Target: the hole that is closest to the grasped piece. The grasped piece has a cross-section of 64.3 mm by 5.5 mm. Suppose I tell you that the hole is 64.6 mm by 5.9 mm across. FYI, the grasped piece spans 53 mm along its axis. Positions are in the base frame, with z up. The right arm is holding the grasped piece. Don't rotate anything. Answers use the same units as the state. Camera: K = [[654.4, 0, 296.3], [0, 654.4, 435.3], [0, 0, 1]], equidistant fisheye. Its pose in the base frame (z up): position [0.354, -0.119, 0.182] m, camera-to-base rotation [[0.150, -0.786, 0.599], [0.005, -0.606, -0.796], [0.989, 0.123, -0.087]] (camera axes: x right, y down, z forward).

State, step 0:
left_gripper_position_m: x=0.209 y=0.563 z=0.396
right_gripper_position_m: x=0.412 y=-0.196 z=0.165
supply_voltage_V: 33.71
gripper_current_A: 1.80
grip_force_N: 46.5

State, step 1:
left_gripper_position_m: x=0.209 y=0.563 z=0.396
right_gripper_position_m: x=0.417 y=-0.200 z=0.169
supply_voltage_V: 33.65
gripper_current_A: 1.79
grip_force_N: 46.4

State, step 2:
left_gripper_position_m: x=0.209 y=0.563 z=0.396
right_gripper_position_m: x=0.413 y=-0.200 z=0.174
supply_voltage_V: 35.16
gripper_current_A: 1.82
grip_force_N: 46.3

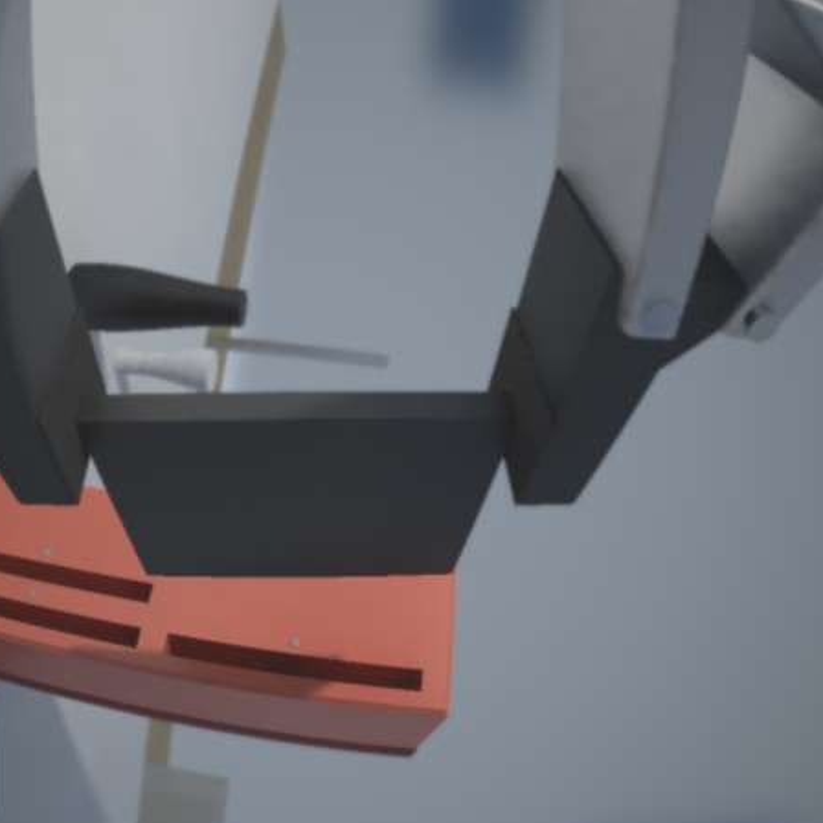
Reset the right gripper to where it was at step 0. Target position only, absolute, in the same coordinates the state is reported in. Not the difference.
x=0.412 y=-0.196 z=0.165
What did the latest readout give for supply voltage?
35.16 V
